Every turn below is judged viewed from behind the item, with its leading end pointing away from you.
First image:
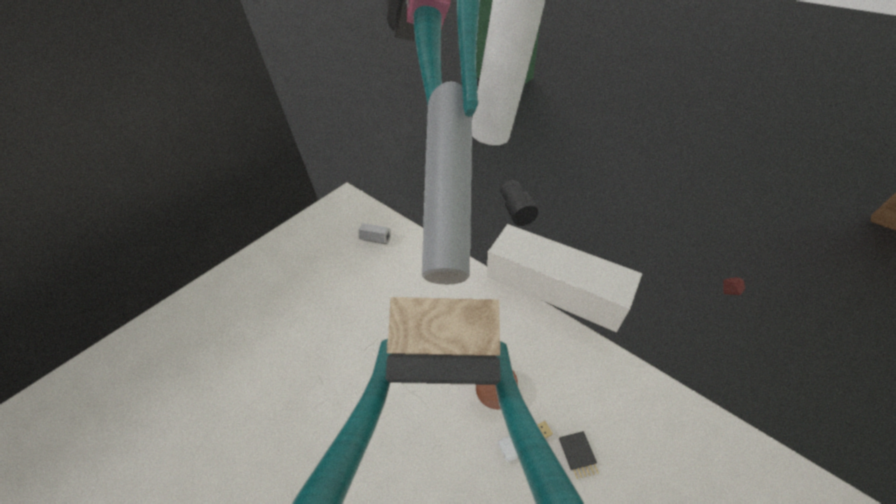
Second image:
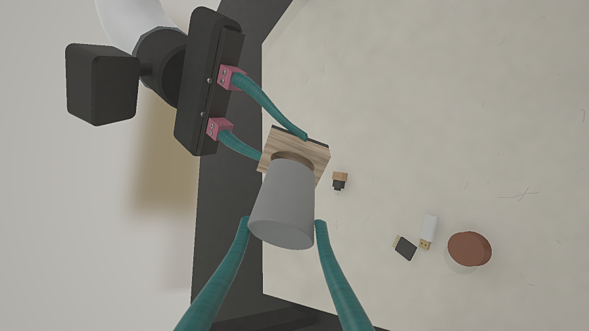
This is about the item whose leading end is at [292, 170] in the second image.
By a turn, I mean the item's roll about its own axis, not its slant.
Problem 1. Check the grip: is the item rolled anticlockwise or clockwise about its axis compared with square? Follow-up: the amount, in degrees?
16° clockwise
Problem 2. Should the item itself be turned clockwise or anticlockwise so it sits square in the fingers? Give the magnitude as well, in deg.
16° anticlockwise
